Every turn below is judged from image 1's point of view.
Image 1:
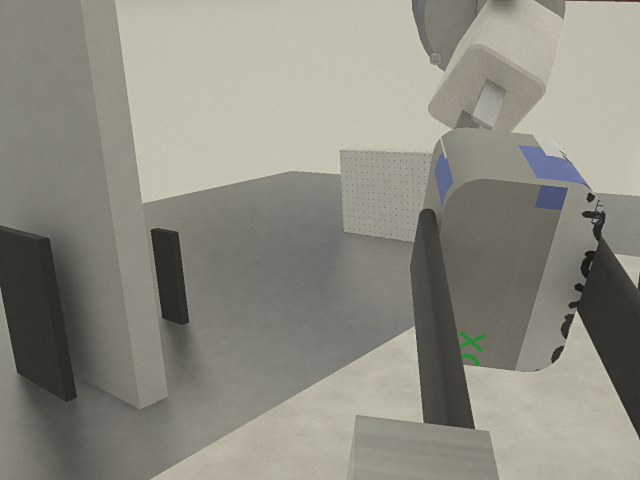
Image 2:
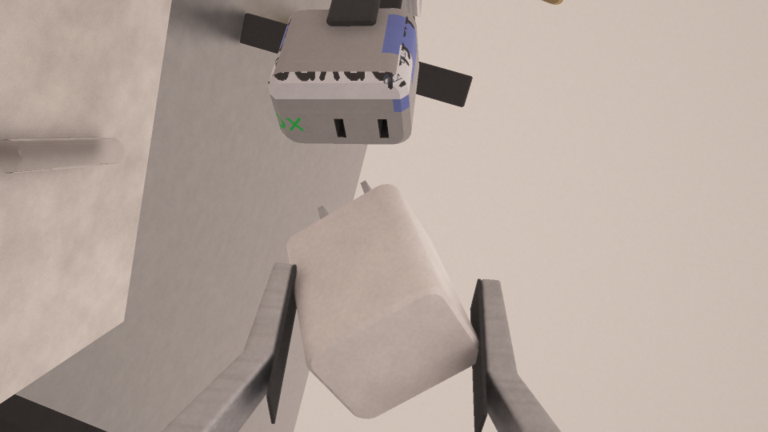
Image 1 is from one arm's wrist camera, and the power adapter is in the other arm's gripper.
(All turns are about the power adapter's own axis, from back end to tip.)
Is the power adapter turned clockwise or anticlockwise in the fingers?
Clockwise
